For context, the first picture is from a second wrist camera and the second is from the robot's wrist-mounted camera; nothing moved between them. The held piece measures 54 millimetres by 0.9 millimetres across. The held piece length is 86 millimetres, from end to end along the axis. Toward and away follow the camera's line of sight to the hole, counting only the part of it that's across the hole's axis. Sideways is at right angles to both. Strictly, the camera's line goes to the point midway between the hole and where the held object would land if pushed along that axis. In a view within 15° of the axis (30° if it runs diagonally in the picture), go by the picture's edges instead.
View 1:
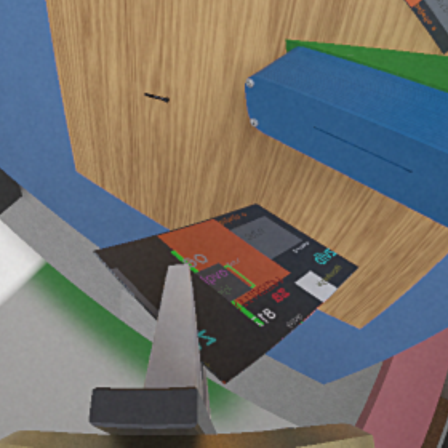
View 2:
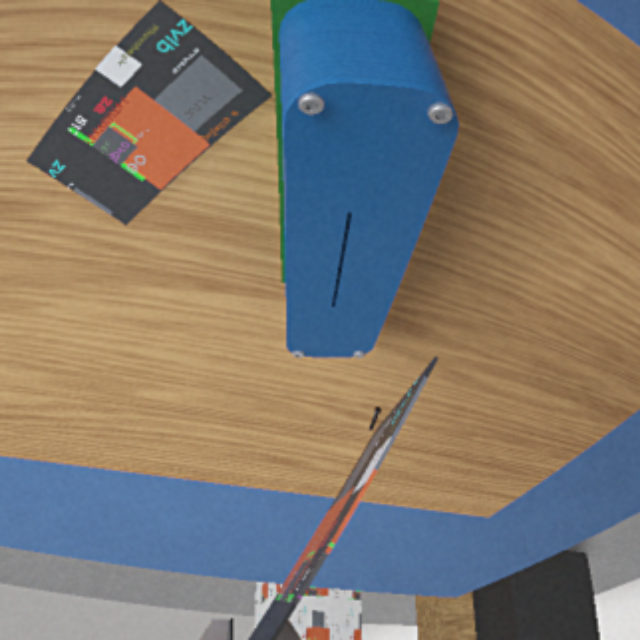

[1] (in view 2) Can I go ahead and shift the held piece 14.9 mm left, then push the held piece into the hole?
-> No. Tilt the held piece's back end 29 degrees right and 14 degrees away from the camera, pivoting on its tip. Turn it 4 degrees counterclockwise, as seen from its back end. Then make that move, and slide it straight in.
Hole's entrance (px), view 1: [360, 148]
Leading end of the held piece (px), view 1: [305, 234]
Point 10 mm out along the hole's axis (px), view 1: [349, 160]
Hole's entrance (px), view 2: [340, 266]
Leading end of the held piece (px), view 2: [401, 400]
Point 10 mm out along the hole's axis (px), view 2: [342, 294]
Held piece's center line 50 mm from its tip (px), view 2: [309, 558]
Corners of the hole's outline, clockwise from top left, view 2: [347, 215], [351, 215], [335, 305], [331, 305]
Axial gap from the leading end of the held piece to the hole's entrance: 44.2 mm
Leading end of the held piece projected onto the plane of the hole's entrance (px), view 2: [388, 262]
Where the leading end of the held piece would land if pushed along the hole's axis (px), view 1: [363, 174]

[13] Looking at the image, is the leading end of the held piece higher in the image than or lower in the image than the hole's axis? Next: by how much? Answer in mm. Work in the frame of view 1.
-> Lower, 9.5 mm
